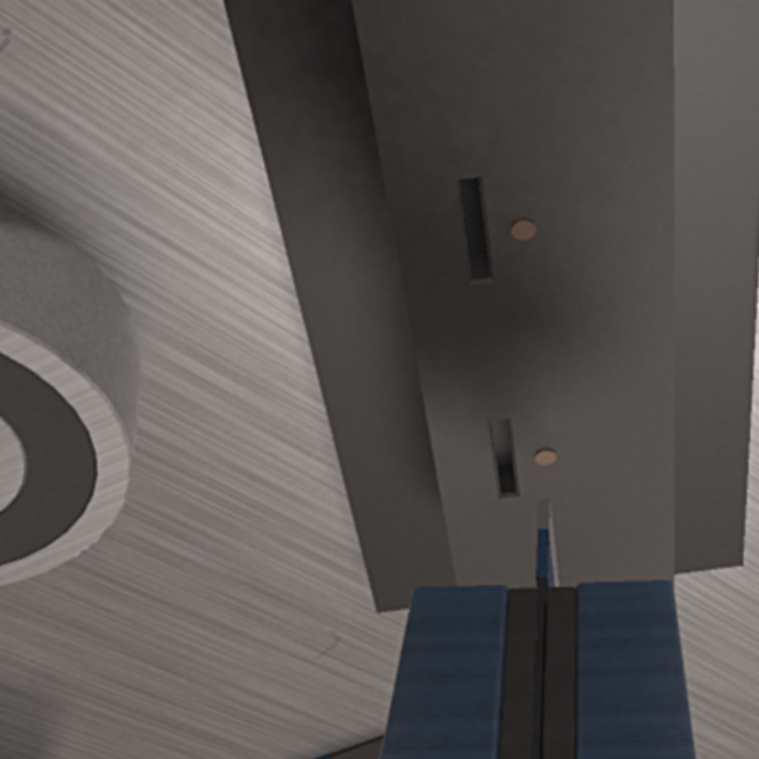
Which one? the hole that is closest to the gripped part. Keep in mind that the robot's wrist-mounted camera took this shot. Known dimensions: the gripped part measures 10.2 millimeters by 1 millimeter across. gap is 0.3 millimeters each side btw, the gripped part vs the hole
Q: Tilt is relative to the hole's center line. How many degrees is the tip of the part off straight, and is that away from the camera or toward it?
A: 11°, away from the camera
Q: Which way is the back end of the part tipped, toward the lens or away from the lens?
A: Toward the lens
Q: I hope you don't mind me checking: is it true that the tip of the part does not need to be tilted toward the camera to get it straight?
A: No
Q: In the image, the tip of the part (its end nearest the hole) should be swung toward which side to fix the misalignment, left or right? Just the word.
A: left
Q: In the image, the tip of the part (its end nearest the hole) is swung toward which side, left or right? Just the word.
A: right
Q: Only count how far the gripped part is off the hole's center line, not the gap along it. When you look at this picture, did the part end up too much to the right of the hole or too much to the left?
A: right
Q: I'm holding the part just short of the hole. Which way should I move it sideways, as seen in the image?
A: Left.
